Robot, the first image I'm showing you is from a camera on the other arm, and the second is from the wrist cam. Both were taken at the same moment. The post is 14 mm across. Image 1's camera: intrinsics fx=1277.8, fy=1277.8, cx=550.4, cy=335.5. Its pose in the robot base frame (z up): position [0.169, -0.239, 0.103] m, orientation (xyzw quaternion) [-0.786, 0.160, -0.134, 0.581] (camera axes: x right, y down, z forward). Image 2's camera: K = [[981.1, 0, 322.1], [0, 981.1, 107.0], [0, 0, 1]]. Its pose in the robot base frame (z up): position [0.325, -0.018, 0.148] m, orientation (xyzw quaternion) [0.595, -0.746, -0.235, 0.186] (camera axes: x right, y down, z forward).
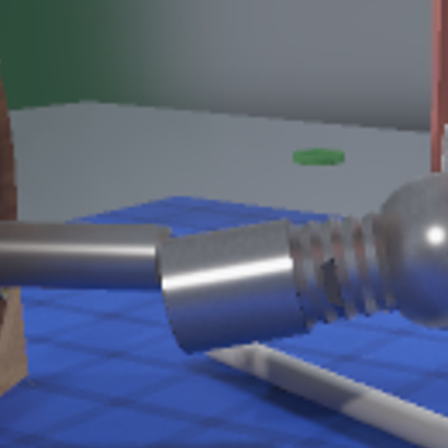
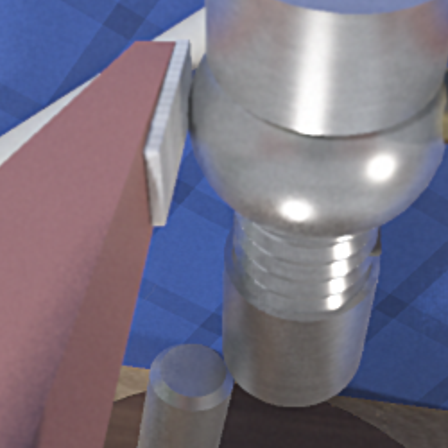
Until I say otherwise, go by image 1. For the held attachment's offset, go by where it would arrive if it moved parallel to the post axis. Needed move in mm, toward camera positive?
-14.0 mm
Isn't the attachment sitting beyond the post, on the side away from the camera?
No
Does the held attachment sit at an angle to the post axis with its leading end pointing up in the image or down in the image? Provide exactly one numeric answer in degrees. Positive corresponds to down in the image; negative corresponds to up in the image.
11
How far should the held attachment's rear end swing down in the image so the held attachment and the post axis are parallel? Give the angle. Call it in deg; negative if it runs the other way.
11
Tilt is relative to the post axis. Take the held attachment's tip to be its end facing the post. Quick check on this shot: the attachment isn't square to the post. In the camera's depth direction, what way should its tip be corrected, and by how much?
Away from the camera, 4°
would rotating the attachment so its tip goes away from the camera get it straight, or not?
yes
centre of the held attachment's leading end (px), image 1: (176, 297)
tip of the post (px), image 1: (172, 258)
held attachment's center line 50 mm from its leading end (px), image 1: (424, 255)
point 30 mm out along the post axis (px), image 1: (315, 262)
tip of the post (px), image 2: (193, 369)
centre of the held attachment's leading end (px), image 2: (292, 343)
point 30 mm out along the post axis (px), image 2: (220, 237)
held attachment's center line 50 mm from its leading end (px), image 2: (315, 139)
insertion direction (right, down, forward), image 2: [-0.21, 0.80, 0.56]
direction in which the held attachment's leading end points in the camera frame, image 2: [-0.08, 0.71, 0.70]
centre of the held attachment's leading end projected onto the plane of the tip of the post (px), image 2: (286, 363)
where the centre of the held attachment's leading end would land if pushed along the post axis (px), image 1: (150, 296)
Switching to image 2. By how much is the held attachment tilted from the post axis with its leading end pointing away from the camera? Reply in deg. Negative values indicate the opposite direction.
11
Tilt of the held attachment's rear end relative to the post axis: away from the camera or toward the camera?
toward
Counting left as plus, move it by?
14.9 mm
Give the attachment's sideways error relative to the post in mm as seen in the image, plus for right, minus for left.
+14.9 mm
